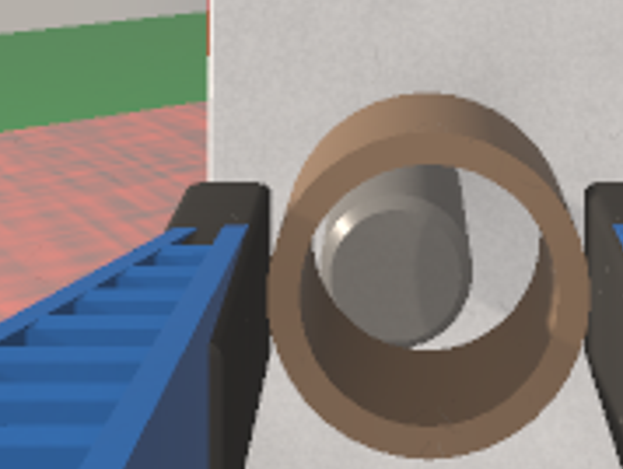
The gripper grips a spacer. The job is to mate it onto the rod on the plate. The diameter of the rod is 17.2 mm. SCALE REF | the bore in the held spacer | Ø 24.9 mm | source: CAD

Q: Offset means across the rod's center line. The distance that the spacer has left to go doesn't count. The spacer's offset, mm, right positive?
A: 3.4 mm
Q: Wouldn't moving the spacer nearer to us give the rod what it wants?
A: No
